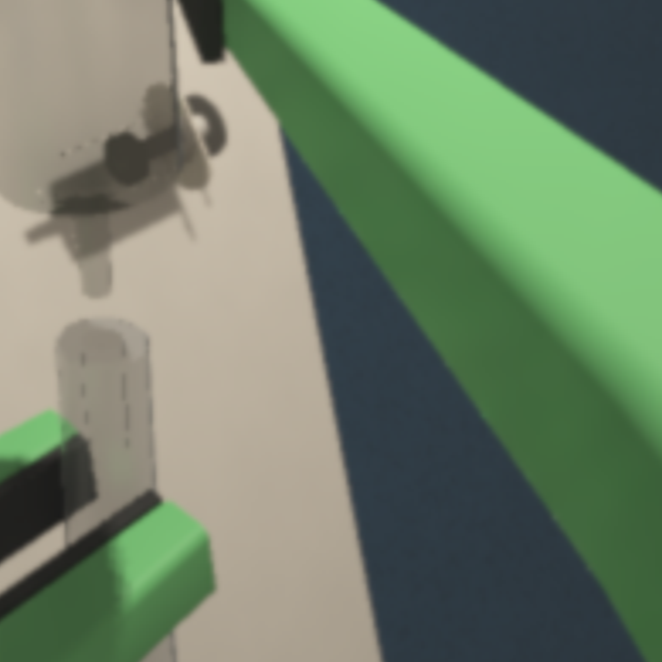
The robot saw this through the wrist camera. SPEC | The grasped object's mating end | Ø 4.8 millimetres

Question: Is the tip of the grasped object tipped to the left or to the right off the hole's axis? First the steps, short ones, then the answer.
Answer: Tip at (97, 289)
30 mm back along its center line: (75, 65)
If it were straight, that would be at (83, 53)
The difference has a component of 8.6 px to the left
At about 8.53 px/mm, that's 8.6 / 8.53 = 1.0 mm
Its rear end leans asin(1.0 / 30) = 2° that way, so its tip points to the right
So: Right
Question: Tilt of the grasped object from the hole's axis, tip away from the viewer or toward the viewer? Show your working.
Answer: If it were straight, the grasped object would be seen about 63° from end-on
It's seen about 55° from end-on
Its rear end leans 63 - 55 = 8° toward the viewer, so its tip points away from the viewer
So: Away
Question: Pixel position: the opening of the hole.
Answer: (101, 339)
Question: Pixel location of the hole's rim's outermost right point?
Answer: (122, 338)
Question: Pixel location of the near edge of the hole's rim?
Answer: (102, 350)
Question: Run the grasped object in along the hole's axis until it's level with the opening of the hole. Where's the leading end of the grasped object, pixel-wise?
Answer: (99, 335)
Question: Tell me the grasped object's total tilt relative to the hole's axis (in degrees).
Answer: 8°
